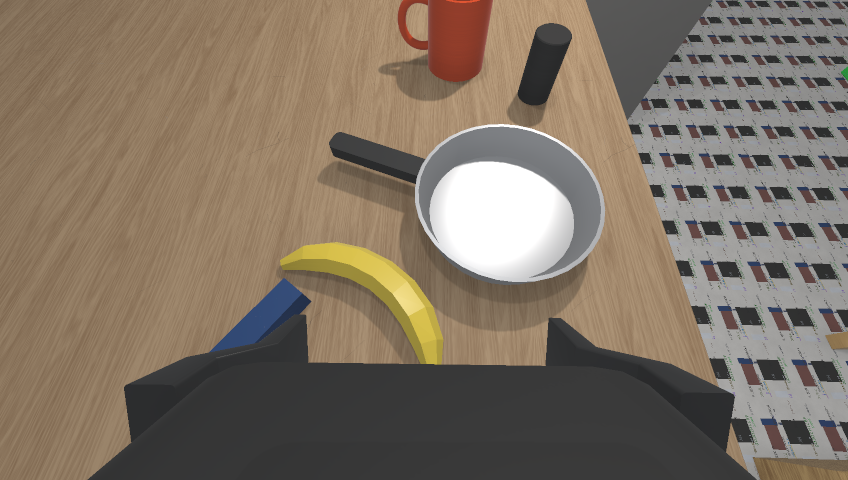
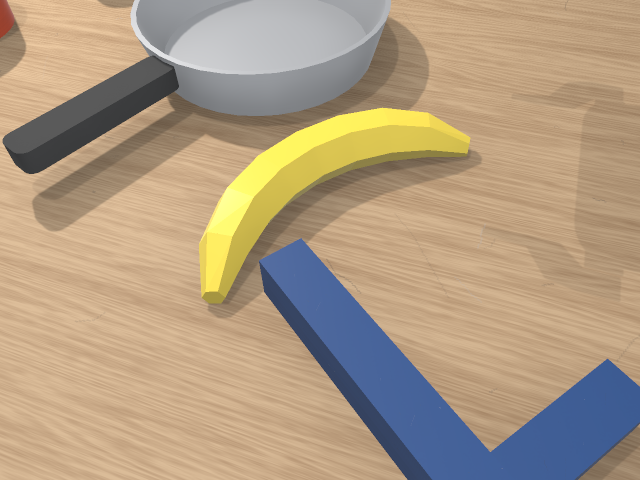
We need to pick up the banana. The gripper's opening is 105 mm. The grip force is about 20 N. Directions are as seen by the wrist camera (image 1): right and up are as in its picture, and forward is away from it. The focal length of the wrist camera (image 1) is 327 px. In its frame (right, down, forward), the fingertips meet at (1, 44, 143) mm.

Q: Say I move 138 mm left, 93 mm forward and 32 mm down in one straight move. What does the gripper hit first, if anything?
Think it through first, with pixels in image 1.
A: Path of the gripper's tip: (426, 340) to (234, 344)
Height above the table: 135 mm to 38 mm
Nothing is in the way.
Answer: Nothing

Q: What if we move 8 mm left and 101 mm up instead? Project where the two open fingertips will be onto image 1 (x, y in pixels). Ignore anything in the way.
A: (289, 108) and (529, 109)

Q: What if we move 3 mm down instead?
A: (307, 346) and (546, 349)

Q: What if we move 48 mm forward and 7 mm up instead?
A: (336, 303) and (516, 305)

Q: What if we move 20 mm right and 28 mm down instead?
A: (354, 401) and (593, 405)

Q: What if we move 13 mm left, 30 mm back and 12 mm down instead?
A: (238, 399) and (542, 403)

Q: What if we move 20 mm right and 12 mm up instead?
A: (353, 311) and (593, 314)

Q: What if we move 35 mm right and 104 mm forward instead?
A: (402, 297) and (541, 299)

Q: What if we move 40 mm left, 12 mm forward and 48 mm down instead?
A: (232, 432) and (451, 435)
